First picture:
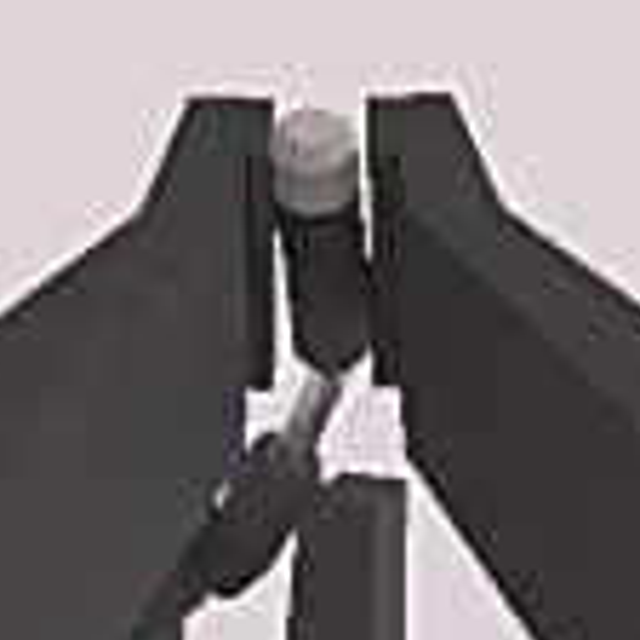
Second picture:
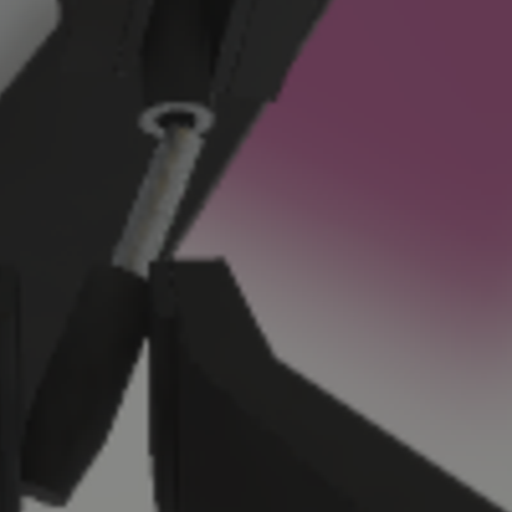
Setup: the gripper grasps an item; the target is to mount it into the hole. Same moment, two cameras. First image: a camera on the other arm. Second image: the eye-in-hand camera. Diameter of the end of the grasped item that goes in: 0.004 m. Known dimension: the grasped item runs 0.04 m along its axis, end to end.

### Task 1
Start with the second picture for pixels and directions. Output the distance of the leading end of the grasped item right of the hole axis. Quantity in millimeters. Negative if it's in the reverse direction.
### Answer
1
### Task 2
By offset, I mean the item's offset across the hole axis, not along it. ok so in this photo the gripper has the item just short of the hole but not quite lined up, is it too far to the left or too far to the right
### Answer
too far to the right
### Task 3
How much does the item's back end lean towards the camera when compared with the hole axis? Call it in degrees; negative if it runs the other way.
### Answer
1.9
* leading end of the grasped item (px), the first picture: [340, 362]
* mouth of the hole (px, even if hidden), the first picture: [332, 337]
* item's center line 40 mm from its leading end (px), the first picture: [225, 574]
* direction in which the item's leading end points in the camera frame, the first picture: [0.30, -0.67, -0.68]
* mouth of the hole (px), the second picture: [176, 120]
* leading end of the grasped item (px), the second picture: [185, 132]
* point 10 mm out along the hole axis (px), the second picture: [179, 208]
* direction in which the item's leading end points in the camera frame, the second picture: [0.35, -0.84, 0.42]
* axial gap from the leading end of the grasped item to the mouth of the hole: 2 mm
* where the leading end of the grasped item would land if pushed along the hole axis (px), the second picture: [184, 114]
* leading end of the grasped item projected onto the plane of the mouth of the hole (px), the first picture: [338, 348]
